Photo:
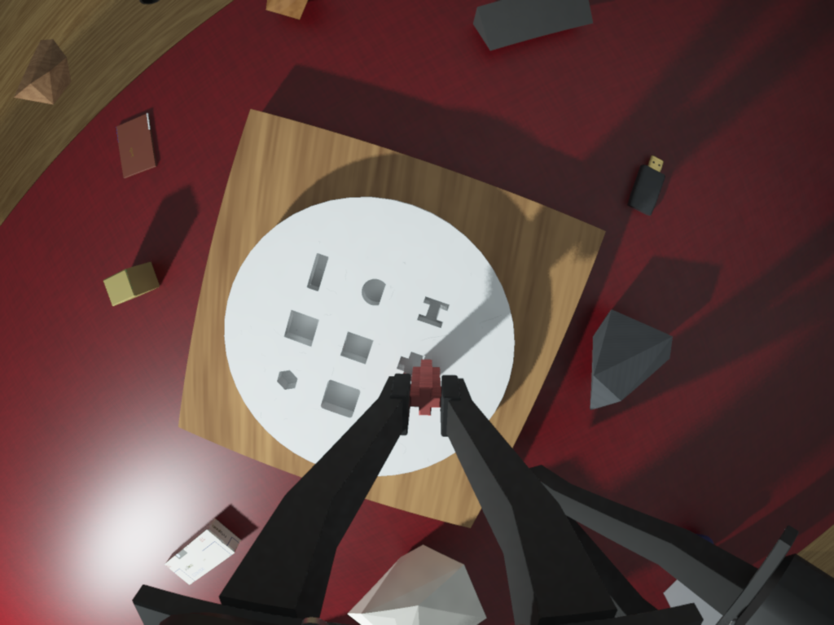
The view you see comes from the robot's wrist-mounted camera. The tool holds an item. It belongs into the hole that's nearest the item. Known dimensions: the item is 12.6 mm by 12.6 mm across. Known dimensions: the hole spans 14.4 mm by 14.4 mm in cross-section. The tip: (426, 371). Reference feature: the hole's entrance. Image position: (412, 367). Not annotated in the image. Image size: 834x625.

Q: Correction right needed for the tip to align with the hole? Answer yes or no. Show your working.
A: Tip at (426, 371), hole at (412, 367)
Gap along the axis ≈ 1.1 mm
Pushed straight in, it lands at (426, 370)
Its miss has a component of 13.5 px right
Scale that way ≈ 2.12 px/mm
Offset = 13.5 / 2.12 = 6.4 mm
So: No

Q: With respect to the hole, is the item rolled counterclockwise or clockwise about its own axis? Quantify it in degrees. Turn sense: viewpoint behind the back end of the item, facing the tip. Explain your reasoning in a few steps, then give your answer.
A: Across its tip, its midline runs from (414, 371) to (438, 371)
Matched to the hole, that would run from (414, 367) to (437, 375)
So it's rolled about 18° counterclockwise
So: Counterclockwise, 18°
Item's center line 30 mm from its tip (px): (425, 398)
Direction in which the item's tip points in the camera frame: [0.03, -0.22, 0.98]
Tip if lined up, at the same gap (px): (412, 368)
